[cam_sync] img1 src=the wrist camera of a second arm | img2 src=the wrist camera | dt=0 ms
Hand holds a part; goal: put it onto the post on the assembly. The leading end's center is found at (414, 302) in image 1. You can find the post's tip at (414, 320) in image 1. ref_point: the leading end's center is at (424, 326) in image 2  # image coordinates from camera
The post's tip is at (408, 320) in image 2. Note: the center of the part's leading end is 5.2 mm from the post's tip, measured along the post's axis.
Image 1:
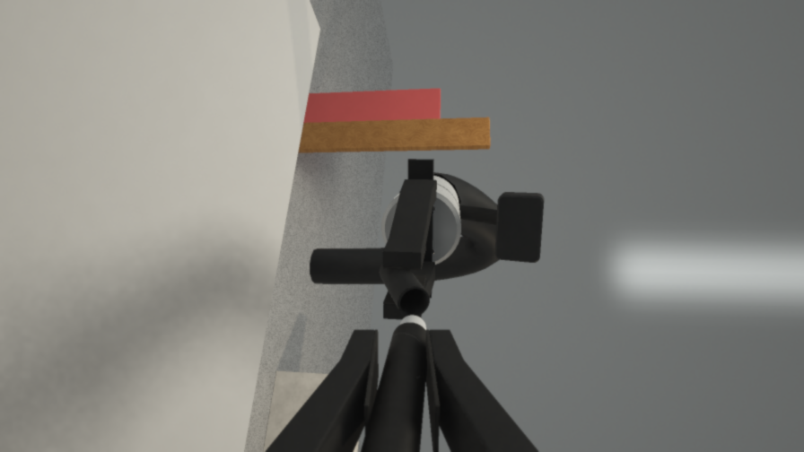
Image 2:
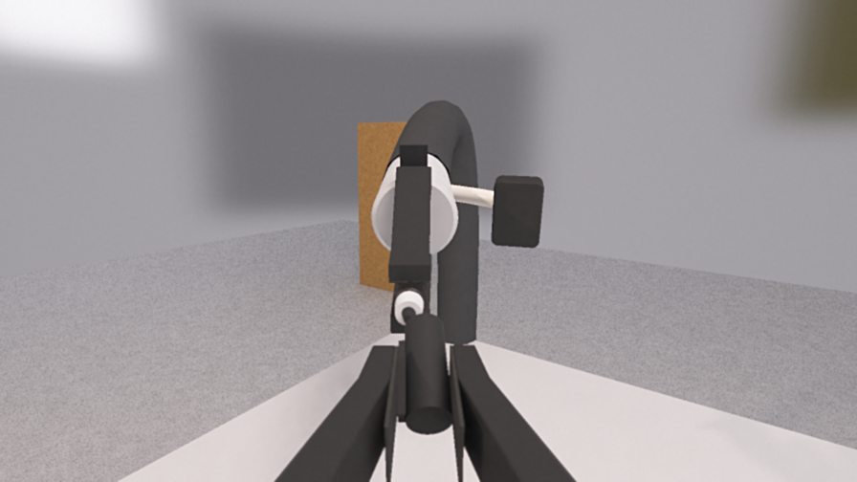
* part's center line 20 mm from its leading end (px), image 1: (402, 284)
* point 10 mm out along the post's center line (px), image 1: (415, 310)
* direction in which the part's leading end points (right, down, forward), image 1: [0.25, 0.24, -0.94]
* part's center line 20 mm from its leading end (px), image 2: (426, 369)
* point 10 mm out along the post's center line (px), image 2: (407, 331)
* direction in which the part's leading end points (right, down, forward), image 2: [-0.05, -0.57, 0.82]
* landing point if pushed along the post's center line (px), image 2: (424, 321)
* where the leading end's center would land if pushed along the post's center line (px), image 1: (413, 307)

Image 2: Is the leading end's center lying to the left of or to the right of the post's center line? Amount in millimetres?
6.3 mm right

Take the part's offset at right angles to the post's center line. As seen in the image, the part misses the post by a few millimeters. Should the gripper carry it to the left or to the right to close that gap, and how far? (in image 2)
To the left, 6.3 mm

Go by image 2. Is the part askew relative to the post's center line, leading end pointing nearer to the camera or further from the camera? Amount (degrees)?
21° nearer

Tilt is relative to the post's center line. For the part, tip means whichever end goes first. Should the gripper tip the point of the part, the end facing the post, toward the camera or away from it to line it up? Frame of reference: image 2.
Away from it

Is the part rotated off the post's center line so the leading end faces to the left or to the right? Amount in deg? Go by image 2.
3° left
